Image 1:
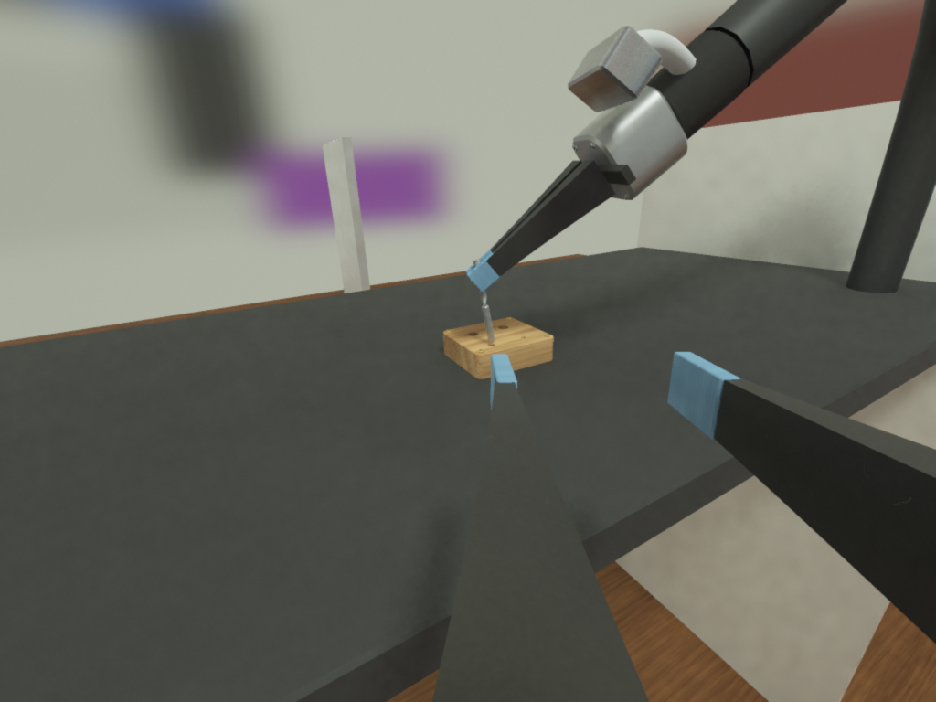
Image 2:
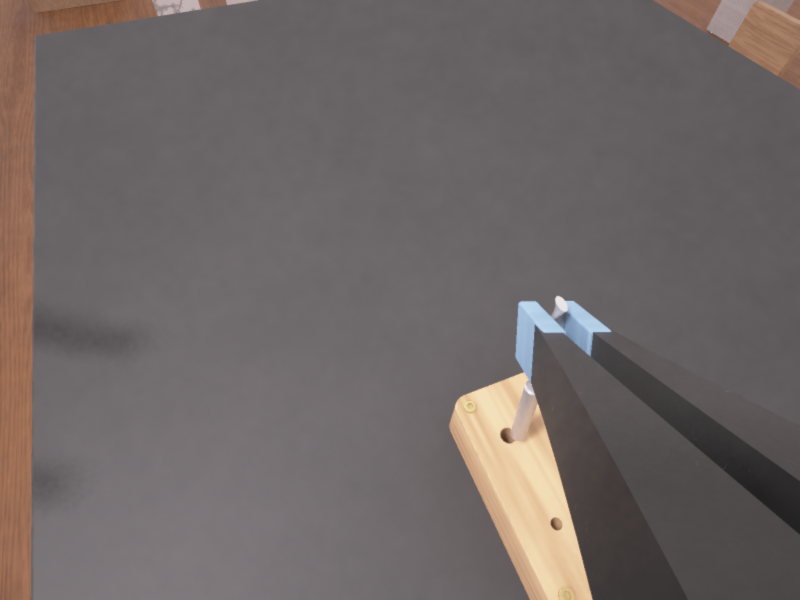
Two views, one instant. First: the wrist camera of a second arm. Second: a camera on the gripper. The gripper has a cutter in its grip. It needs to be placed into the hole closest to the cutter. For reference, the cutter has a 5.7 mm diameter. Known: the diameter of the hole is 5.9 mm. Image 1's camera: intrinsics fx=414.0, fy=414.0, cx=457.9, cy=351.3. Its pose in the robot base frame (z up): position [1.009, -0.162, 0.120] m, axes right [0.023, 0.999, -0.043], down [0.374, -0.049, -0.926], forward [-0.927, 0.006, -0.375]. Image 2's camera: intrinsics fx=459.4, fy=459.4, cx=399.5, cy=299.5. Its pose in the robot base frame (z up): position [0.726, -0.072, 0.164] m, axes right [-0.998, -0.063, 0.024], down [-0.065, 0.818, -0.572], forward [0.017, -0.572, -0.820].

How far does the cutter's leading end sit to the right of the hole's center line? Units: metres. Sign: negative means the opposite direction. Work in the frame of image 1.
0.000
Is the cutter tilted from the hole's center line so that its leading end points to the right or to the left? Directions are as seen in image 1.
right
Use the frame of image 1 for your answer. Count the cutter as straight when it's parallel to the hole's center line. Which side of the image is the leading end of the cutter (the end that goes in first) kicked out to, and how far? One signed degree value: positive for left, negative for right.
-9.1°
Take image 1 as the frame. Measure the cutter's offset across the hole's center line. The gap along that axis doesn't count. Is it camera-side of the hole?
No.
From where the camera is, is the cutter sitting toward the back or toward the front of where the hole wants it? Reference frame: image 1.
back
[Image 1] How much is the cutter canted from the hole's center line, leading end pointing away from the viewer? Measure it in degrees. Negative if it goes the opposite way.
3.9
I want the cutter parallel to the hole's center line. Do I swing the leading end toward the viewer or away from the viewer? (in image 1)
toward
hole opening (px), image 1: (491, 345)
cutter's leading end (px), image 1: (491, 340)
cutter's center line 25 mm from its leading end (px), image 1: (486, 313)
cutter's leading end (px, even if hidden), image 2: (517, 434)
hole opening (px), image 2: (508, 435)
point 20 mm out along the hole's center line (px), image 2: (521, 415)
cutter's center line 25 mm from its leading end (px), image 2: (530, 397)
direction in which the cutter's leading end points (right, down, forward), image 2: [0.02, 0.70, 0.71]
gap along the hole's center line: 0.003 m
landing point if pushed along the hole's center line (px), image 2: (516, 437)
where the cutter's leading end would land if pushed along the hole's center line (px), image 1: (491, 343)
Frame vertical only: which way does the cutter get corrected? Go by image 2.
Toward the top
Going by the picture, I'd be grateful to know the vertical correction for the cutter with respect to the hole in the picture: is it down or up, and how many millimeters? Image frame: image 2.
Up, 1 mm
